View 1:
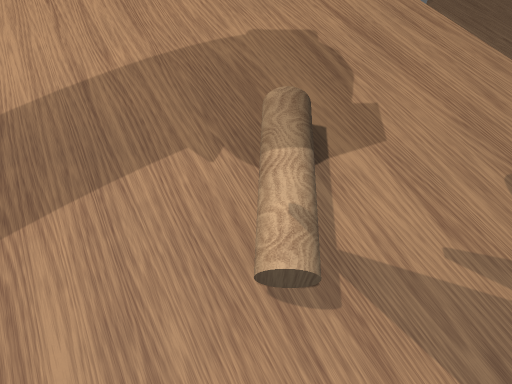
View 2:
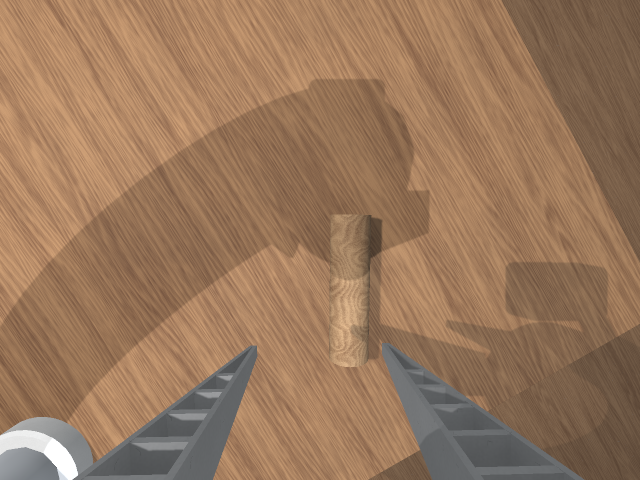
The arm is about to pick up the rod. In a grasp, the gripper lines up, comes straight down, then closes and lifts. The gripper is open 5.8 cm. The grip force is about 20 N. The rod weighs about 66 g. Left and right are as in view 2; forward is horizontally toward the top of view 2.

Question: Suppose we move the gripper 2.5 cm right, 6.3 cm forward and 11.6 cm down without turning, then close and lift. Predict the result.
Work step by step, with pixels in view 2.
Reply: Open fingertips: (314, 217) and (382, 216)
Their height above the table: 1.4 cm
Way in: clear.
The fingers overlap it by 2.0 cm from their tips.
Width at the pads: 3.3 cm
Once gripped, the pads press on it head-on.
Weight: about 66 g
Center of mass: (349, 287), 6.1 cm horizontally from the middle of where it's gripped
The pads can hold that.
Answer: It's held firmly, and lifts cleanly.

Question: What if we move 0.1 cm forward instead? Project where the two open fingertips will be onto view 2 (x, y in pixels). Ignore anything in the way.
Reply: (257, 348) and (382, 346)

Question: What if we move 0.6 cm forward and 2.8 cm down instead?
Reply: (267, 317) and (371, 315)

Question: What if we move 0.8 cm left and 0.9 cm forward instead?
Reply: (238, 331) and (364, 329)

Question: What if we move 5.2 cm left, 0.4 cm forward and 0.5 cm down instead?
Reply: (150, 338) and (271, 335)
